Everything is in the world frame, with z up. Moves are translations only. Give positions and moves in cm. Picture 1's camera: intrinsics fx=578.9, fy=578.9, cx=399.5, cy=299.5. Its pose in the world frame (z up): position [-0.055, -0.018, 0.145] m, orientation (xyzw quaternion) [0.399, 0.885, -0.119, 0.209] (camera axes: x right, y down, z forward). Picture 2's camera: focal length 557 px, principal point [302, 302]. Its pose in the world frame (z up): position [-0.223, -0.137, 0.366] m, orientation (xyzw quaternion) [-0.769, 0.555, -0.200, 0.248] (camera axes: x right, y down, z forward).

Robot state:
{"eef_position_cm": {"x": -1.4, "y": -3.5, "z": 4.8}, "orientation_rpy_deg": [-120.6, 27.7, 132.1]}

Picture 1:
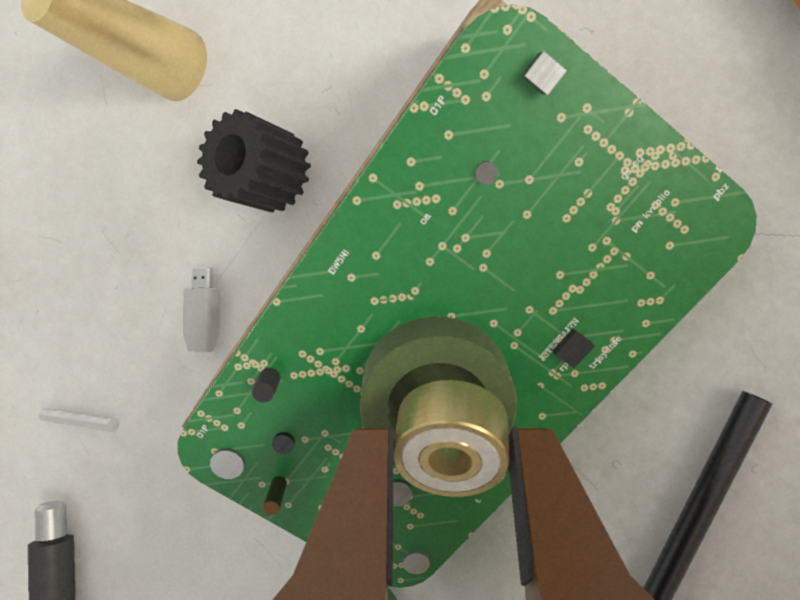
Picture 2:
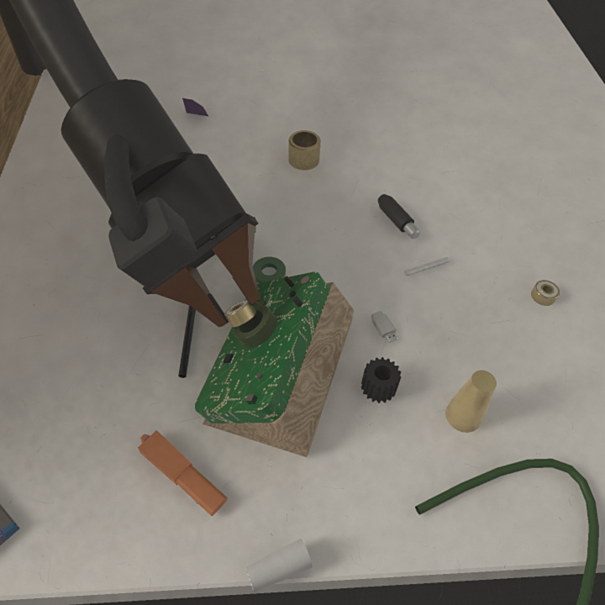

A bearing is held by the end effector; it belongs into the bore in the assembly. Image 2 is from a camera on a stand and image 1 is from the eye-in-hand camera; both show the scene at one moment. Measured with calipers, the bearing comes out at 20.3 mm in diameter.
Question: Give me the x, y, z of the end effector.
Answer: {"x": -1.4, "y": -3.5, "z": 4.8}
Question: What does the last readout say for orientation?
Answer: [-120.6, 27.7, 132.1]
